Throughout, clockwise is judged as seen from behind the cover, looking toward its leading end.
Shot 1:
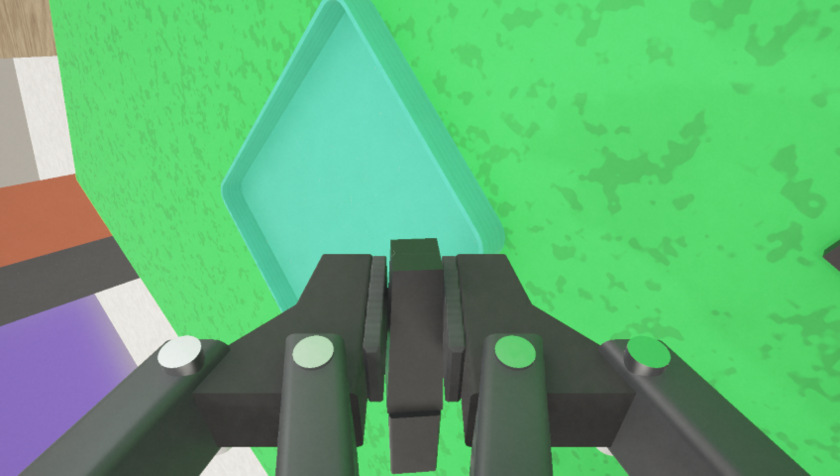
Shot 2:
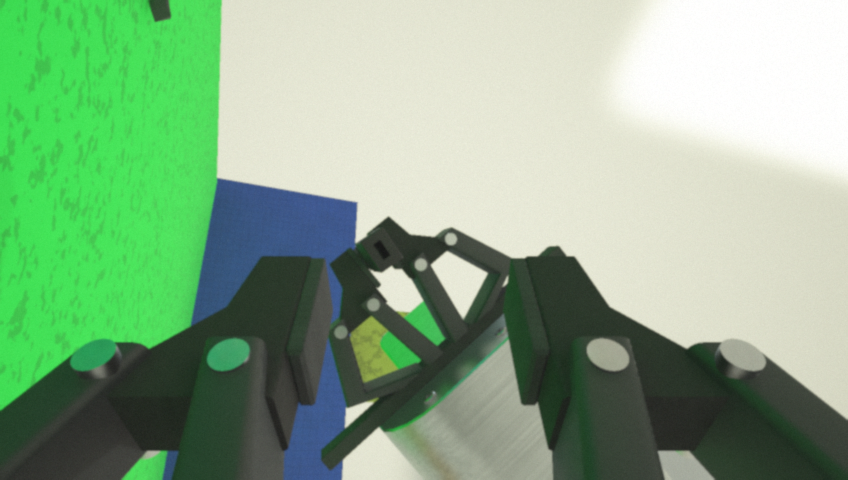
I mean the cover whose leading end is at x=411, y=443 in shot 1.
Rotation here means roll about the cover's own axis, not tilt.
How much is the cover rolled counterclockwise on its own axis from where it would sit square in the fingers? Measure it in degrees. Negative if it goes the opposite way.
5
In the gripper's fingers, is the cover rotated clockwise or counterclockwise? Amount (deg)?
Counterclockwise, 5 degrees
